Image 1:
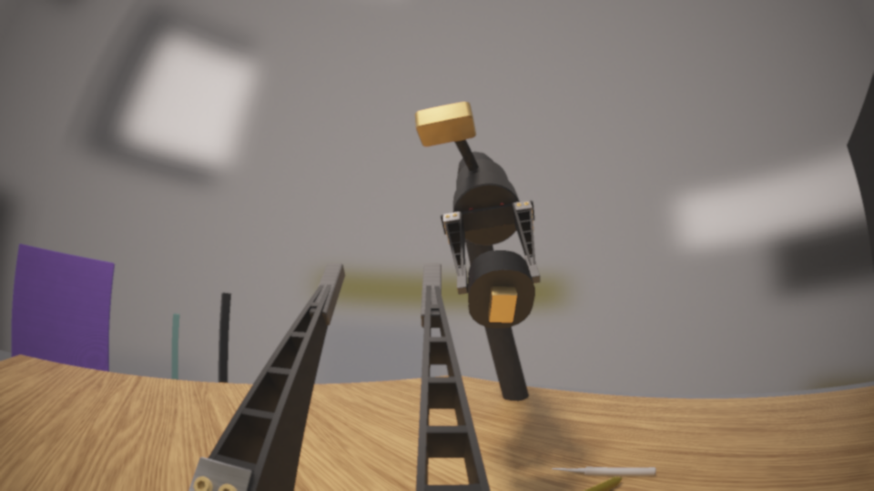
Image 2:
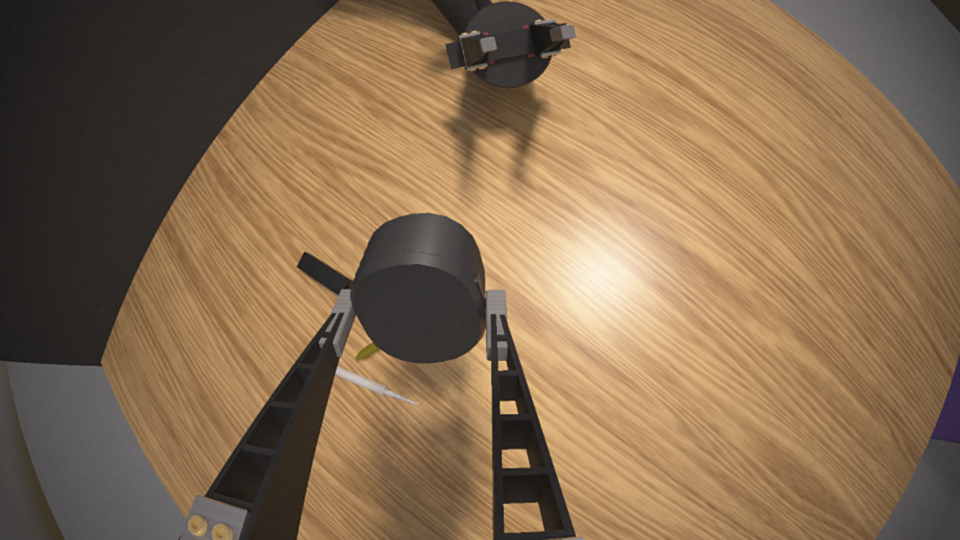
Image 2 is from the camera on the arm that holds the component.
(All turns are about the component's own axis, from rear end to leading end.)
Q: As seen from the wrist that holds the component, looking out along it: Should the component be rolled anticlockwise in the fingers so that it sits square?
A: No
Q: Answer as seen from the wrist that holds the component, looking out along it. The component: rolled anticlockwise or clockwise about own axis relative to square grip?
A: Anticlockwise
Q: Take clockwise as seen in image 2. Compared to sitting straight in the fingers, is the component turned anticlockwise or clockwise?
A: Anticlockwise
